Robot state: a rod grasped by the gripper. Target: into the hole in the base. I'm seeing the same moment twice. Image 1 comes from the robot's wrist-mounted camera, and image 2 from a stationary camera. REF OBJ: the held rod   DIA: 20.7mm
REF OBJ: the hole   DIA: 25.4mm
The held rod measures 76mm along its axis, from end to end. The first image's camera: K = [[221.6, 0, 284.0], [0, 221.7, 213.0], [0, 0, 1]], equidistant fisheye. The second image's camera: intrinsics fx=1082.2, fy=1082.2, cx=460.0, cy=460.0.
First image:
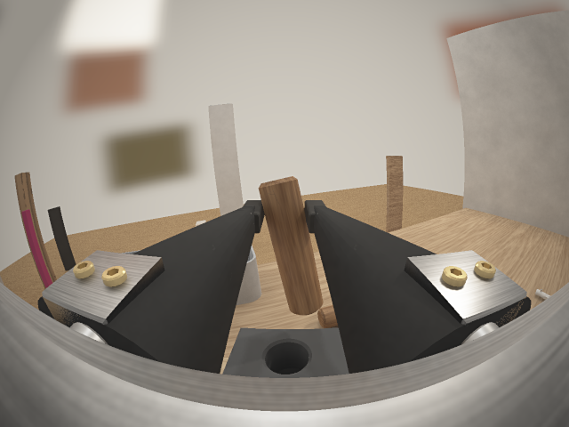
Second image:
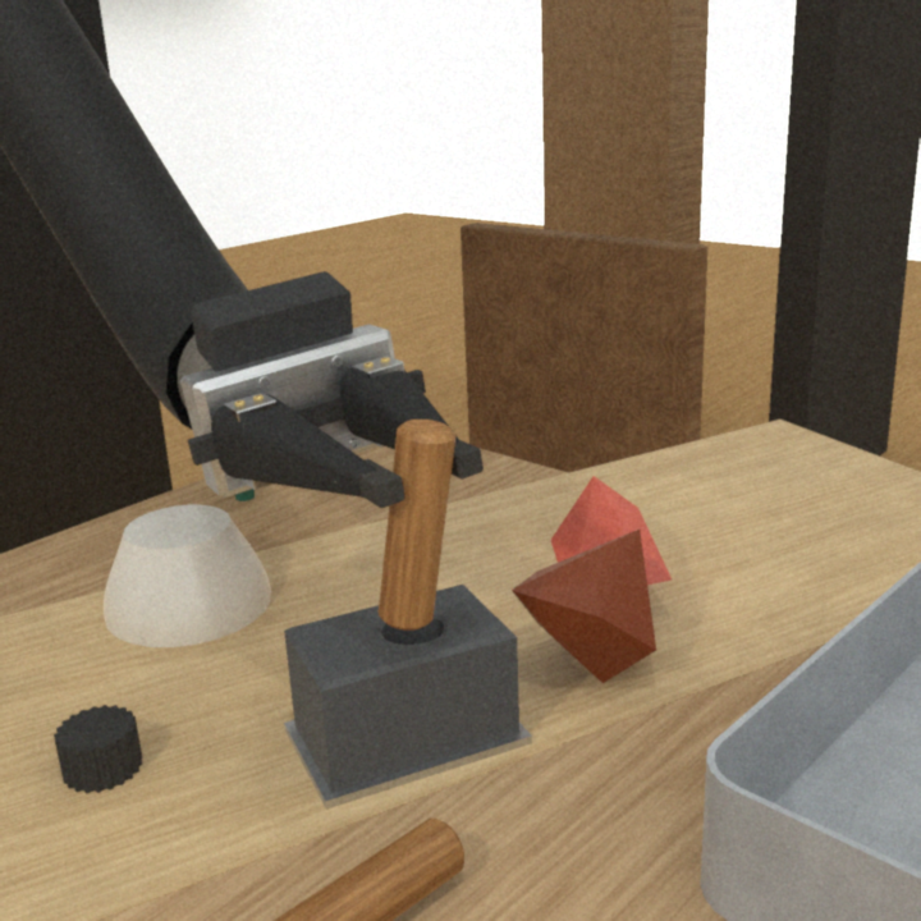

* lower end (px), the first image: (306, 307)
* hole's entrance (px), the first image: (286, 355)
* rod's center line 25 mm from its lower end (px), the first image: (298, 271)
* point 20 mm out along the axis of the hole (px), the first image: (283, 332)
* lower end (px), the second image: (405, 618)
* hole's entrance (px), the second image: (412, 626)
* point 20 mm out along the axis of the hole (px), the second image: (409, 581)
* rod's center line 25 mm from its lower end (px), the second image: (412, 559)
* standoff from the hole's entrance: 18 mm
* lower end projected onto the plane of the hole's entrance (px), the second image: (408, 660)
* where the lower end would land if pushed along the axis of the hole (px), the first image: (307, 328)

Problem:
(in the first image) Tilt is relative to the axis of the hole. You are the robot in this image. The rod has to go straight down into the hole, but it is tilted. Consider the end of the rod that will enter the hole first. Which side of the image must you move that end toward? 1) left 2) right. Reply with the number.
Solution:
1

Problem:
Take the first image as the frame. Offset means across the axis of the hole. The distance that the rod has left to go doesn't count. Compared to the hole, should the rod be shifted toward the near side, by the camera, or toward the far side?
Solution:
Toward the near side, 22 mm.

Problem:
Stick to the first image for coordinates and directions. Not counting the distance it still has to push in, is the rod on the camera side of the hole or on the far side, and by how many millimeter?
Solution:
On the far side, 22 mm.

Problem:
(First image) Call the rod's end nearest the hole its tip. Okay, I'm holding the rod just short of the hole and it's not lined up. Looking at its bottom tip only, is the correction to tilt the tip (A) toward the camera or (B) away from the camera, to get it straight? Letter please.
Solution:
B

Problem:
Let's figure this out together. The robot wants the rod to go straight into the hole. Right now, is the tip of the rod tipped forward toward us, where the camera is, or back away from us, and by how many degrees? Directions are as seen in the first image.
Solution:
Forward toward us, 5 degrees.

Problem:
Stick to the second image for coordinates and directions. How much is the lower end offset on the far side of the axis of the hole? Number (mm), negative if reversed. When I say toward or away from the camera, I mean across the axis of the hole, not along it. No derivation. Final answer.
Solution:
-26
